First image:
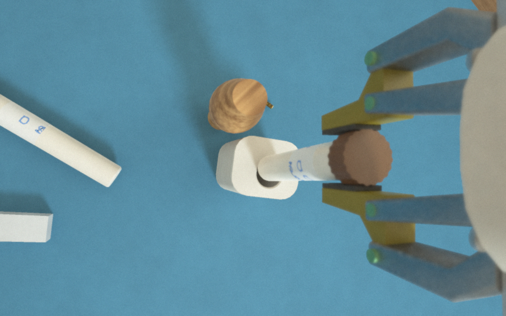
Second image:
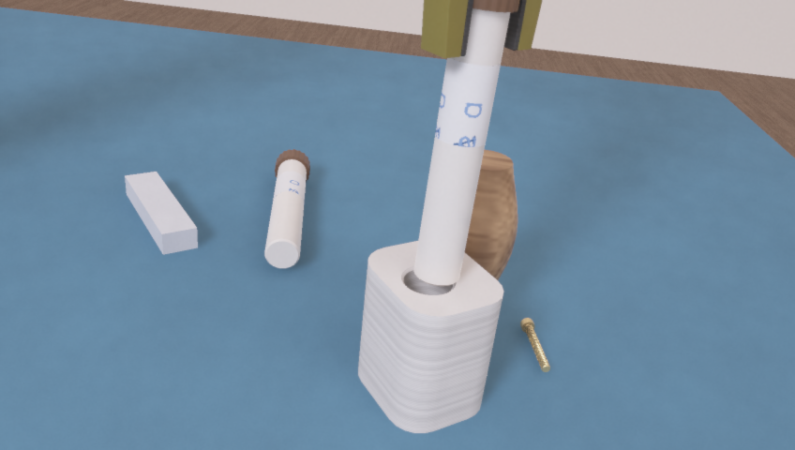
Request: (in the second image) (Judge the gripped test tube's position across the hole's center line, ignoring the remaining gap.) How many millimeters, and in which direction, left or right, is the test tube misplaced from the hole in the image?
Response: 3 mm, right
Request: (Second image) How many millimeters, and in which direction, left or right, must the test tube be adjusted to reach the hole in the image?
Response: 3 mm, left
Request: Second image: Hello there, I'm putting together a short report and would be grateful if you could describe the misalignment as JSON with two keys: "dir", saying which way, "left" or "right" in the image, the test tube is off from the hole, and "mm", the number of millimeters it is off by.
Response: {"dir": "right", "mm": 3}
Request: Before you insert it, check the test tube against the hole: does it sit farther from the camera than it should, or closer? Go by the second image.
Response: Farther
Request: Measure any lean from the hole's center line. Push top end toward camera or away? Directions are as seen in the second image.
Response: toward
